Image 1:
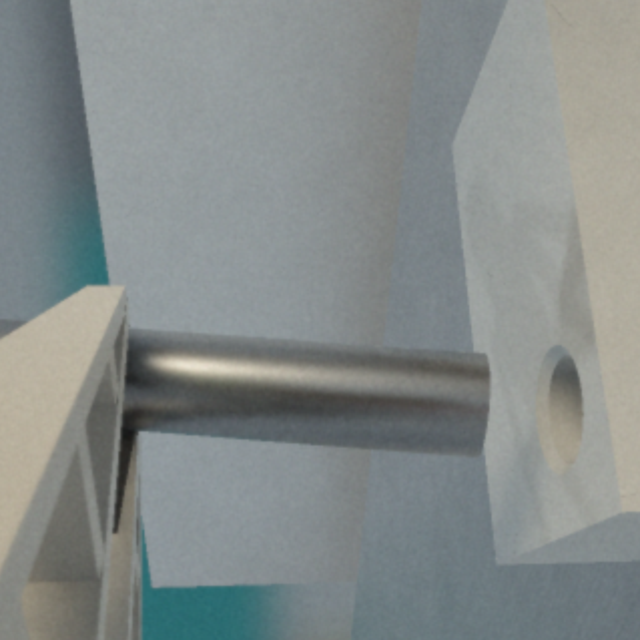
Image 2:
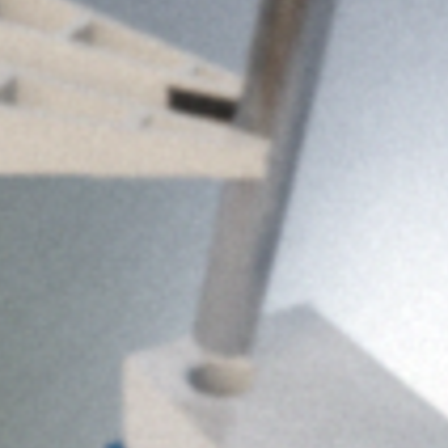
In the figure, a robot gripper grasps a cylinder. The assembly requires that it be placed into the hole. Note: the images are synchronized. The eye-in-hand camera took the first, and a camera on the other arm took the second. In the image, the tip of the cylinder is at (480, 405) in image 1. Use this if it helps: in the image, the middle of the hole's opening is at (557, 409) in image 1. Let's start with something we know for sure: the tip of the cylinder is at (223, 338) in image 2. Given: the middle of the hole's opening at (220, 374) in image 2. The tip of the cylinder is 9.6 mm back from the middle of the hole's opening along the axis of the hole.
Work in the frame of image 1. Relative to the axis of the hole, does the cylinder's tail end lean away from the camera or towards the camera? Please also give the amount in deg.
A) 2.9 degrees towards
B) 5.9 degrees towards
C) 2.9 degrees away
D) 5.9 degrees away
D
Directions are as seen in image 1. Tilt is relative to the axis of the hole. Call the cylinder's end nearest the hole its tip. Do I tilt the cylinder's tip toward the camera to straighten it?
No.
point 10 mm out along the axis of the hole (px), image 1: (476, 411)
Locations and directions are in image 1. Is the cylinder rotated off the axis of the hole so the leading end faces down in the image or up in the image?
down
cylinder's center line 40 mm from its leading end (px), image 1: (155, 381)
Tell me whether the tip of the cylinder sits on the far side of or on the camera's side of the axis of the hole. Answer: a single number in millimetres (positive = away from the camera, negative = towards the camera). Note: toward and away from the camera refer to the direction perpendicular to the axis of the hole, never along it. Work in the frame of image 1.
-0.3
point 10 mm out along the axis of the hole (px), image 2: (223, 334)
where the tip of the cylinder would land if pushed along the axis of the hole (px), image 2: (220, 377)
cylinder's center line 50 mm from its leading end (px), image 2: (273, 111)
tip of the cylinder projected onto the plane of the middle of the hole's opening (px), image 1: (558, 403)
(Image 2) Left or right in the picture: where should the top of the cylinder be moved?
Left
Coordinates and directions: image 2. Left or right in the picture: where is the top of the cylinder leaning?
Right
